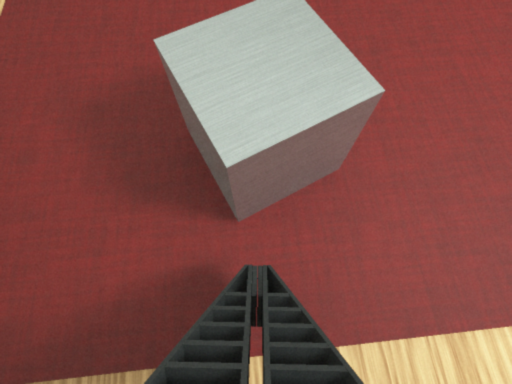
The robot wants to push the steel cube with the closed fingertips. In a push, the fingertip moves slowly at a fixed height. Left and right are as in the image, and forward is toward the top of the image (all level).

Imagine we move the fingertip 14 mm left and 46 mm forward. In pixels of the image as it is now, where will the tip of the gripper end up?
(228, 178)

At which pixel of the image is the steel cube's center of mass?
(262, 115)

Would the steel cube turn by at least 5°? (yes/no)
yes
